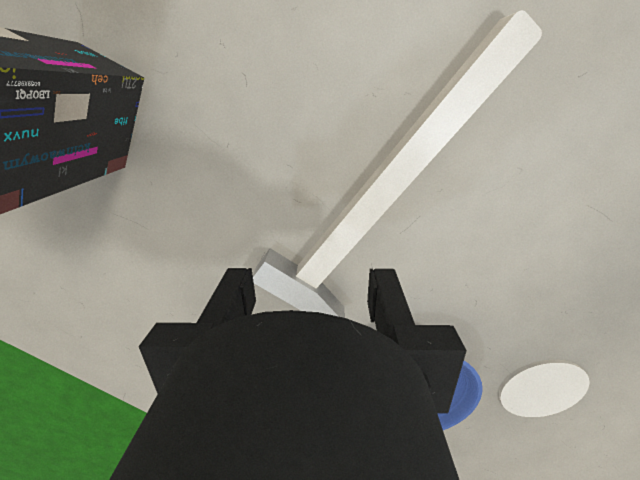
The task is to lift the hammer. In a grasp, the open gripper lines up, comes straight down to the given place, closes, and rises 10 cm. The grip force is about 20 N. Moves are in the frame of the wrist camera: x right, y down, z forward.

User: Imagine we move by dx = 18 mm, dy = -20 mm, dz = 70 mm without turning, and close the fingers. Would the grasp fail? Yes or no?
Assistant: No
